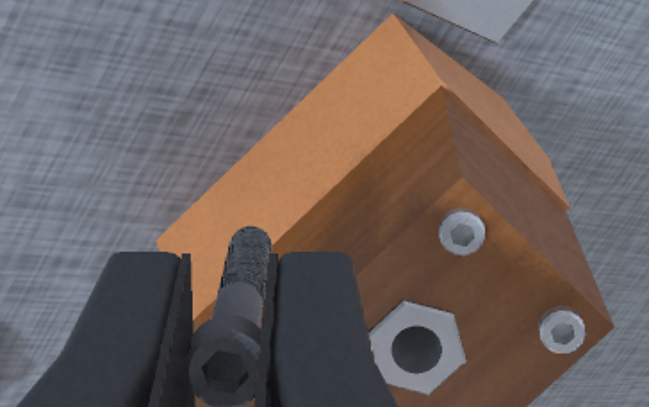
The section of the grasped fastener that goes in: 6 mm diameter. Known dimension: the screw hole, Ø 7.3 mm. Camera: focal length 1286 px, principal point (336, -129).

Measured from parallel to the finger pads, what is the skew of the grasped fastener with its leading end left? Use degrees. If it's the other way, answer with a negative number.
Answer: -1.0
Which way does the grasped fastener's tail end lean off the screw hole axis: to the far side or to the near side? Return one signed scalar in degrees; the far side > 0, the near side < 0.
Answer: -0.6
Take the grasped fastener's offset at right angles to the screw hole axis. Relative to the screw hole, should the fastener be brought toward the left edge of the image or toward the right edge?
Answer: It should be brought toward the right edge.
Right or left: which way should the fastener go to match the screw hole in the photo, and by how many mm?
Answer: Right, 24 mm
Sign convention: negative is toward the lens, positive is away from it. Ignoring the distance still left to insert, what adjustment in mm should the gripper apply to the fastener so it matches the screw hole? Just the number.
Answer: 18
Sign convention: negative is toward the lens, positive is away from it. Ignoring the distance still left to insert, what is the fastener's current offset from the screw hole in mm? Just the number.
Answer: -18
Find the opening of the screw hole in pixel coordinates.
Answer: (416, 349)
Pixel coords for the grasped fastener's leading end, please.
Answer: (251, 245)
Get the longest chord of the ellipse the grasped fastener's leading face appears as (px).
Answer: 42
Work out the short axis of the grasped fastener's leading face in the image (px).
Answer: 40
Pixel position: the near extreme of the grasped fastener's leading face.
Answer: (251, 225)
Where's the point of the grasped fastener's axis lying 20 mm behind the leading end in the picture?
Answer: (237, 312)
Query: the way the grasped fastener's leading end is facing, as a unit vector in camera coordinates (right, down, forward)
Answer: [0.02, -0.12, 0.99]
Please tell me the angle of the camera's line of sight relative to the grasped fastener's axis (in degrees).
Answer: 23.6
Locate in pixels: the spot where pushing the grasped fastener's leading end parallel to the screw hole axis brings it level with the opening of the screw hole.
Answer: (254, 225)
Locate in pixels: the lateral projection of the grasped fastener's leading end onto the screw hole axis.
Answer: (419, 374)
